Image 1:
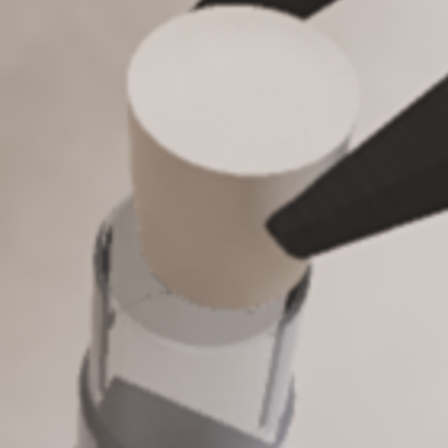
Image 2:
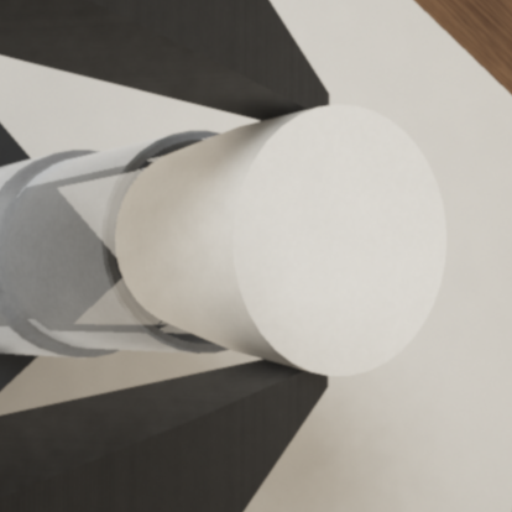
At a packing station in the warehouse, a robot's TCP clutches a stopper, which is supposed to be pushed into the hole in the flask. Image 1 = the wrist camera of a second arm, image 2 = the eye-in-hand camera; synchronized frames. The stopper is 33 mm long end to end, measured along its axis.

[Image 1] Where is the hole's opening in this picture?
[202, 258]
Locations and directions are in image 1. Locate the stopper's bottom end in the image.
[225, 238]
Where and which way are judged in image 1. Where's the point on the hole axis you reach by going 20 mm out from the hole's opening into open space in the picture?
[212, 178]
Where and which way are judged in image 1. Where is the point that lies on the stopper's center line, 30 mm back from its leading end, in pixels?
[242, 101]
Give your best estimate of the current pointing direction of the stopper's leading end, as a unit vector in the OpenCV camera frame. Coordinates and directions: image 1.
[-0.05, 0.76, 0.64]
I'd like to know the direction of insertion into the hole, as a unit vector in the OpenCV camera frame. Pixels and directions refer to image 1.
[-0.05, 0.72, 0.69]
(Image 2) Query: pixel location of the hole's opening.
[212, 241]
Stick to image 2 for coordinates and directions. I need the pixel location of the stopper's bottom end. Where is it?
[204, 238]
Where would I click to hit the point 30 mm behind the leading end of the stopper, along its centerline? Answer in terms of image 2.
[335, 240]
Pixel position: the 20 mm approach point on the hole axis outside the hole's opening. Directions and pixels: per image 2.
[295, 232]
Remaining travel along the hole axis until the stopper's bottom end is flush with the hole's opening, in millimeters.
3 mm
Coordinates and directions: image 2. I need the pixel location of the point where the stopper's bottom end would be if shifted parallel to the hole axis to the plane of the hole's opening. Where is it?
[191, 239]
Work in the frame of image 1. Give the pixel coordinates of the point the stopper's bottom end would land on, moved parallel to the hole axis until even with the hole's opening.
[224, 251]
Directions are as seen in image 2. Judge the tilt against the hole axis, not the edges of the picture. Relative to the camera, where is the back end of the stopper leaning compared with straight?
Toward the camera
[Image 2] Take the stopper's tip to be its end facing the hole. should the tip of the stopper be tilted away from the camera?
no
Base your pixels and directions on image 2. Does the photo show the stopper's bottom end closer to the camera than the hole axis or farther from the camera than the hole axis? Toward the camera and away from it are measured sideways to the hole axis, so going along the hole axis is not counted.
closer
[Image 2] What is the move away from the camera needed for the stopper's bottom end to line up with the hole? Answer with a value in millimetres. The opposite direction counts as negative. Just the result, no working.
4
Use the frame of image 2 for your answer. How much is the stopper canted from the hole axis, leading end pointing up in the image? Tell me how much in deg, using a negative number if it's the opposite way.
3
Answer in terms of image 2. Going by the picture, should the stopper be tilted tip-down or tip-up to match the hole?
tip-down
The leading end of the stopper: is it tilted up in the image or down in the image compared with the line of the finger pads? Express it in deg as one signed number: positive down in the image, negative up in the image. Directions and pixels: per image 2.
-1
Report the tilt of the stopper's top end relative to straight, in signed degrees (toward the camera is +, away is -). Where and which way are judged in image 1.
-4°
